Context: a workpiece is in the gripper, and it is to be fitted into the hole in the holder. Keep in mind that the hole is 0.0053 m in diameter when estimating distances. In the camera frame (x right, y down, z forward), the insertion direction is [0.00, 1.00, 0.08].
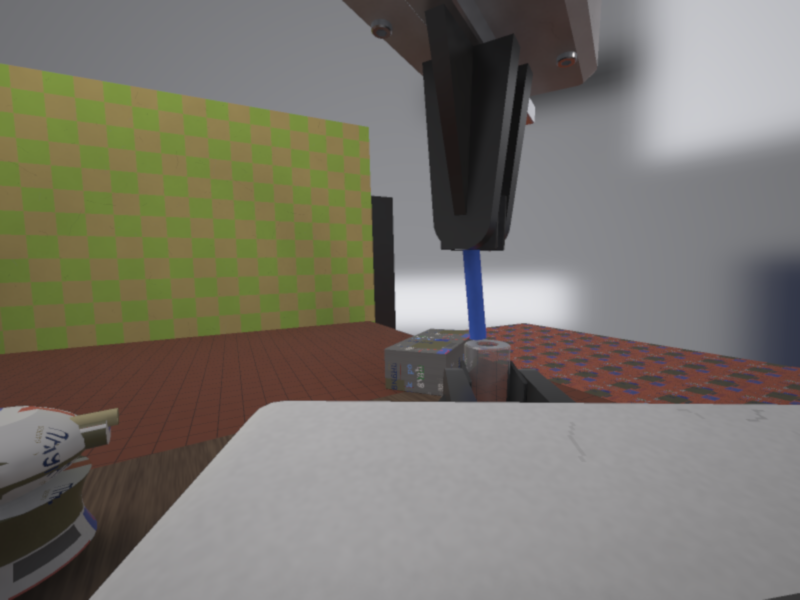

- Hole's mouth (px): [487, 343]
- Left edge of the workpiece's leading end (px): [469, 338]
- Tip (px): [478, 338]
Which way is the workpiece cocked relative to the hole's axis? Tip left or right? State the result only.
Right
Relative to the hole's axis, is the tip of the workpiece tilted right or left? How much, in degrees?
Right, 5°
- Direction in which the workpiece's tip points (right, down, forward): [0.10, 0.99, 0.10]
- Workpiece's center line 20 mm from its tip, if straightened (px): [479, 264]
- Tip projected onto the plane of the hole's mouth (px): [478, 342]
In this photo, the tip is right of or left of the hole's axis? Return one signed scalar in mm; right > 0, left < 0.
-2
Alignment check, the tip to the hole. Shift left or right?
Right
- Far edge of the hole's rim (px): [487, 341]
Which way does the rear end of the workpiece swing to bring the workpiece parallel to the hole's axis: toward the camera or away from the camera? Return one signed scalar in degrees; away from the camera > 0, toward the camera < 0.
2
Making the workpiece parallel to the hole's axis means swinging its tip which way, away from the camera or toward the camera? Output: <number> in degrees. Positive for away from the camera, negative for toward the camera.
-2
